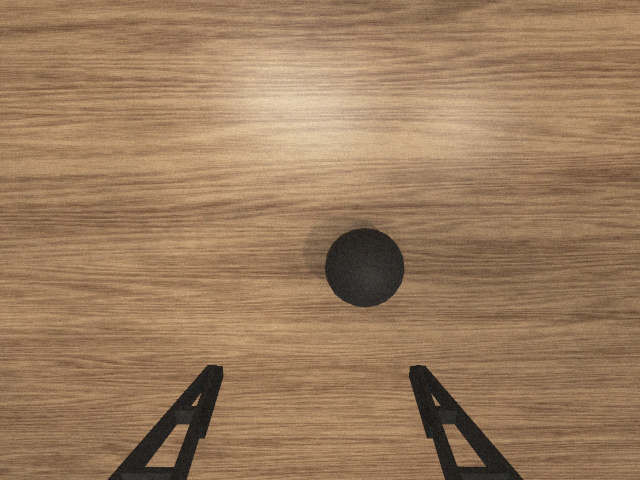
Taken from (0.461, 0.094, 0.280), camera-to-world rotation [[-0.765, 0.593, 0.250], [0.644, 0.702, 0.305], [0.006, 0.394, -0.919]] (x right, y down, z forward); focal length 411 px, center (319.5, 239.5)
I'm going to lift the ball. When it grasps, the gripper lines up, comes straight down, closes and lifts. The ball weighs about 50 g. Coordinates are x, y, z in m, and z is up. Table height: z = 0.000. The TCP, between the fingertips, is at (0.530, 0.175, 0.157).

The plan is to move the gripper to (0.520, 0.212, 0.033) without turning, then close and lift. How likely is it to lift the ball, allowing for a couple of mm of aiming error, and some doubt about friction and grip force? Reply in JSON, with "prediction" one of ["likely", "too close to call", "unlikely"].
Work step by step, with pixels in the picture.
Open fingertips: (311, 269) and (415, 270)
Their height above the table: 0.033 m
Way in: clear.
The fingers overlap it by 0.021 m from their tips.
Width at the pads: 0.052 m
Once gripped, the pads press on it about 10° from head-on.
Weight: about 50 g
Center of mass: (364, 267), 0.001 m horizontally from the middle of where it's gripped
The pads can hold that.
Answer: {"prediction": "likely"}
